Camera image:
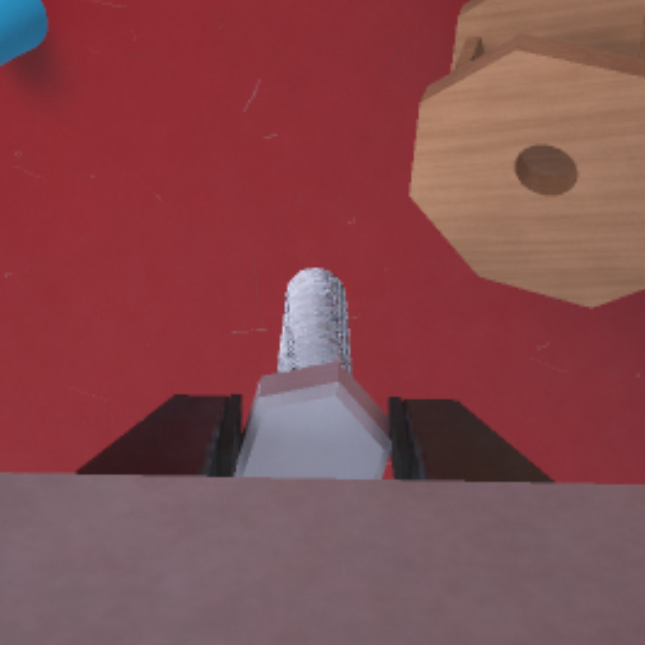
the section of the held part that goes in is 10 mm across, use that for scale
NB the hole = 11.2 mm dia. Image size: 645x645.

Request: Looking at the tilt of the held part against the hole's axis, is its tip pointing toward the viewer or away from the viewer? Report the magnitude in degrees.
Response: 30.8 degrees away

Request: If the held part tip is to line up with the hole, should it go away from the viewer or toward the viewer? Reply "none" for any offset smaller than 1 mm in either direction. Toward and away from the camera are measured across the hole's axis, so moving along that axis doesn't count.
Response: Toward

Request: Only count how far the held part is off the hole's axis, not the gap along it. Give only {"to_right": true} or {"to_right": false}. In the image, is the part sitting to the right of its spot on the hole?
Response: {"to_right": false}

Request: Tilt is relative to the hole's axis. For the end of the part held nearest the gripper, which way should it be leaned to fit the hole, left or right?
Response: left

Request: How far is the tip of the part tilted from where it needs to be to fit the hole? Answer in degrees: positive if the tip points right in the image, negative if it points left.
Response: -11.1°
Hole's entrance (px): (545, 170)
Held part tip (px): (316, 296)
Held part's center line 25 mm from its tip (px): (314, 357)
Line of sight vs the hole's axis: 37.7 degrees

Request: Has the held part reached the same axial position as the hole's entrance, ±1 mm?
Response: No
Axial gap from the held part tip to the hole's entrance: 35.3 mm
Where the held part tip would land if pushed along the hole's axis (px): (376, 167)
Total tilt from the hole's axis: 32.5 degrees
